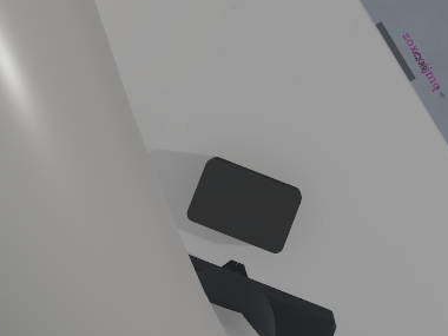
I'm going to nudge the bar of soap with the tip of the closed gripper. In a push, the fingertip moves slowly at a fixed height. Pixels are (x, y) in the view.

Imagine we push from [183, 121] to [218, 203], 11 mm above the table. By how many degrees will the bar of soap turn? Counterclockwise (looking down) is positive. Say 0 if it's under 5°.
17
